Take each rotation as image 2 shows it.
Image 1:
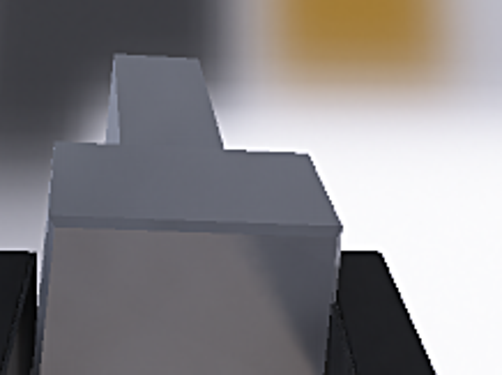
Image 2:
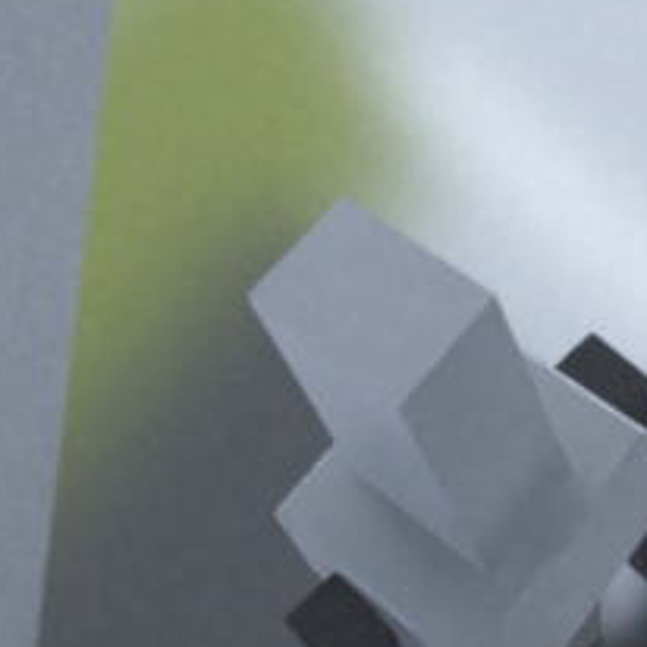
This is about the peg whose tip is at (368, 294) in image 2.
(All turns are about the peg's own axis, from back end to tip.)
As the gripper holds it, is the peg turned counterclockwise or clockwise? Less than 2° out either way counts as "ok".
counterclockwise
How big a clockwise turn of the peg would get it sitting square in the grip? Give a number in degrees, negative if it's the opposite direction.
6
